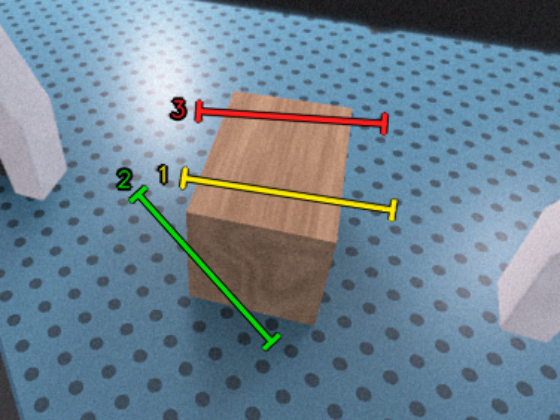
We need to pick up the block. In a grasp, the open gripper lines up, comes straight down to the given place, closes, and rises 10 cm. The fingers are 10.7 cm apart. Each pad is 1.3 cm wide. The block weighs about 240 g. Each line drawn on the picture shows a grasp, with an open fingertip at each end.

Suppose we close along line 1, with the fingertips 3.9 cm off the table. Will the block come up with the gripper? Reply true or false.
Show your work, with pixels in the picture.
Open fingertips: [183, 178] and [392, 210]
Way in: clear.
The fingers overlap it by 2.6 cm from their tips.
Width at the pads: 6.4 cm
Once gripped, the pads press on it head-on.
Weight: about 240 g
Center of mass: [271, 200], 0.2 cm horizontally from the middle of where it's gripped
The pads can hold that.
Answer: true
